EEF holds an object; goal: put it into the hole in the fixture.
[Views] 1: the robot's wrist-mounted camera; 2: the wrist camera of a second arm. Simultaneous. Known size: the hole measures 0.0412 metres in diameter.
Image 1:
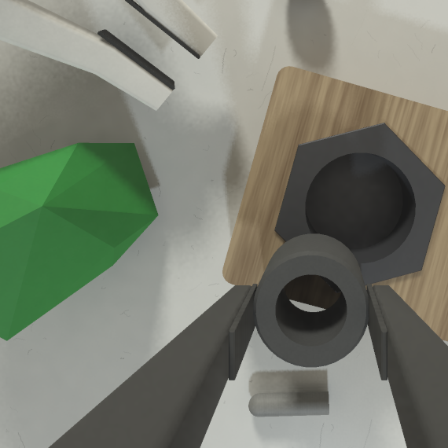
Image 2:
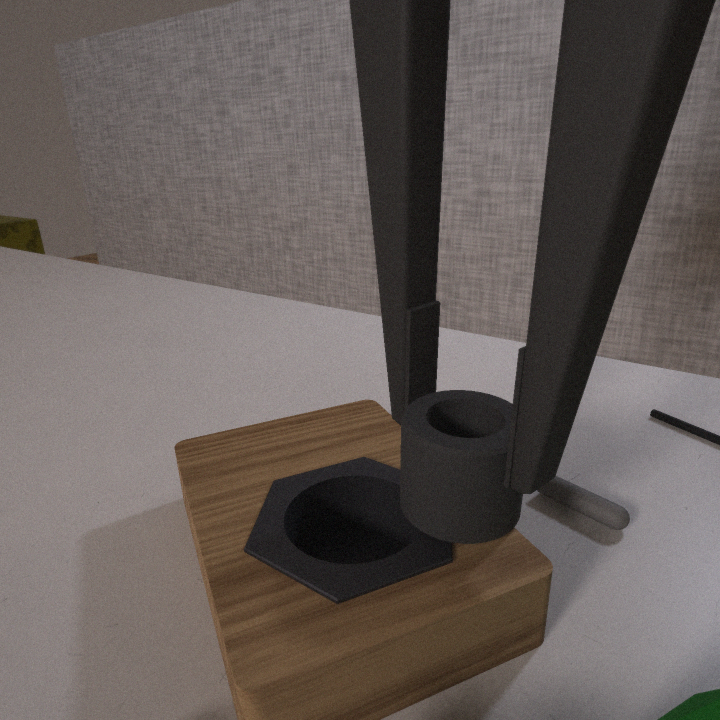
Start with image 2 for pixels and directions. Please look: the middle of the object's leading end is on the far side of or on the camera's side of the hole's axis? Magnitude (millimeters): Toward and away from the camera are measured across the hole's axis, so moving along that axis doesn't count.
far side, 6.2 mm

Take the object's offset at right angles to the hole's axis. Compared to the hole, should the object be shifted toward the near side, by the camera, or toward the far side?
Toward the near side, 6.2 mm.

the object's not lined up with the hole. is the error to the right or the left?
to the right

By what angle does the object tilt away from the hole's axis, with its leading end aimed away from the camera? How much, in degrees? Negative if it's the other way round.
2

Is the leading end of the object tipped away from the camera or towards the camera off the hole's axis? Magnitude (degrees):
away, 2°

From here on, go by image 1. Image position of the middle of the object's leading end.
(313, 282)

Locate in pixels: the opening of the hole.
(360, 208)

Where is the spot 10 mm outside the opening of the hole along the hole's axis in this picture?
(364, 212)

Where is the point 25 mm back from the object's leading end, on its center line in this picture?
(311, 305)

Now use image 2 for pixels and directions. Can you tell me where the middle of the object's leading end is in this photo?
(459, 501)

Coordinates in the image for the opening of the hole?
(353, 514)

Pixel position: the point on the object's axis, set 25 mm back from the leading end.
(464, 430)

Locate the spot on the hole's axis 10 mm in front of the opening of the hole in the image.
(351, 486)

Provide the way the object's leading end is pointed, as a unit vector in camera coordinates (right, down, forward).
[0.01, 0.91, 0.41]

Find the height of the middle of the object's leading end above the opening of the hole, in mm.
0.9 mm

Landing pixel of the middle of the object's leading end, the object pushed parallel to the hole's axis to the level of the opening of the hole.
(459, 504)

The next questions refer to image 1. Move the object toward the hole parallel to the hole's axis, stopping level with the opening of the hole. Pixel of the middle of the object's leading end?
(313, 281)

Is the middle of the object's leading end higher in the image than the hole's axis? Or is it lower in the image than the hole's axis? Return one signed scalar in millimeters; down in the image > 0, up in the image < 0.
27.1

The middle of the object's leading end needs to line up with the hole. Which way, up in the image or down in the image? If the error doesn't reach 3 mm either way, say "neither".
up
